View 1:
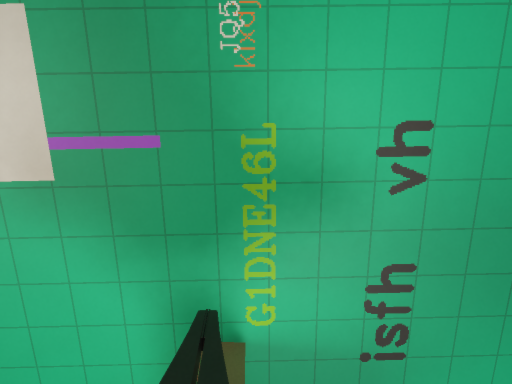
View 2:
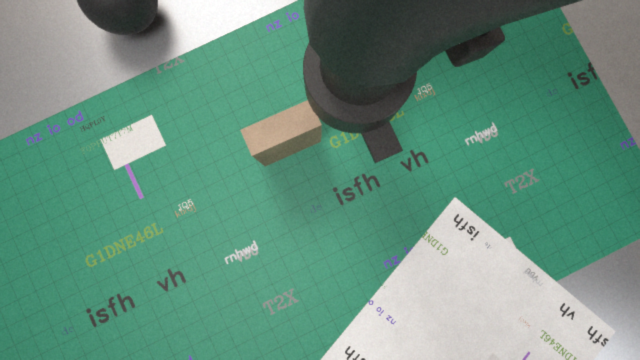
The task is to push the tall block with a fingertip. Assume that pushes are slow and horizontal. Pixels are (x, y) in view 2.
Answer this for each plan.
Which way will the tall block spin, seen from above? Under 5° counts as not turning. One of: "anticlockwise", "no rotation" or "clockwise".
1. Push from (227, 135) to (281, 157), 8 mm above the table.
anticlockwise
